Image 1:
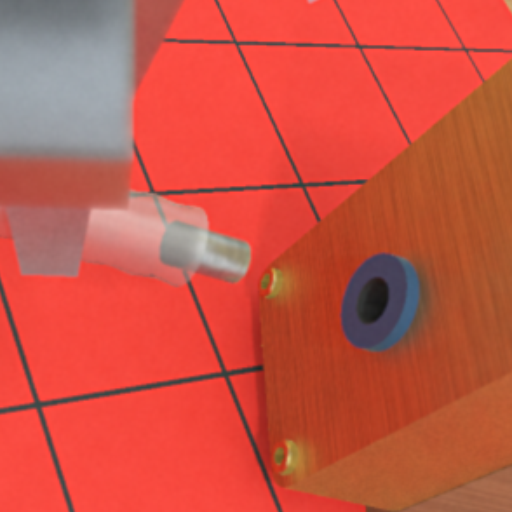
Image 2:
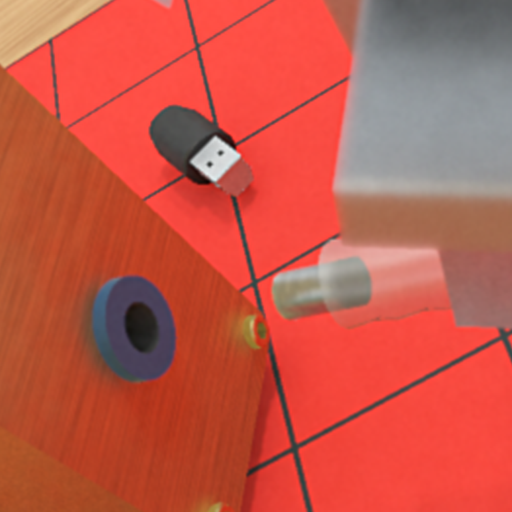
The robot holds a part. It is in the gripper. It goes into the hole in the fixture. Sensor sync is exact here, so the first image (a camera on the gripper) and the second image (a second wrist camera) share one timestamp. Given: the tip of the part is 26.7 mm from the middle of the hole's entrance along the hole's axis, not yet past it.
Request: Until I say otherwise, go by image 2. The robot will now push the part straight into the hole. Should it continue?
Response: Yes. It's lined up and straight, so slide it straight in.
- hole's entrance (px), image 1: x=372, y=300
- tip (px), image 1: x=239, y=262
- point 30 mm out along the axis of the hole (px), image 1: x=221, y=257
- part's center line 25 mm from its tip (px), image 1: x=101, y=222
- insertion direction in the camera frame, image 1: [0.93, 0.23, 0.29]
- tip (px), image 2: x=284, y=296
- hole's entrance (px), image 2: x=142, y=327
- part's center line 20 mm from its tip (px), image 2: x=404, y=271
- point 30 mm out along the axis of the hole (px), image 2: x=303, y=292
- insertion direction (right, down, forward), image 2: [-0.91, 0.16, 0.38]
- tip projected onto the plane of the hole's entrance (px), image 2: x=142, y=327
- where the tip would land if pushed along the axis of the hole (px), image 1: x=372, y=300
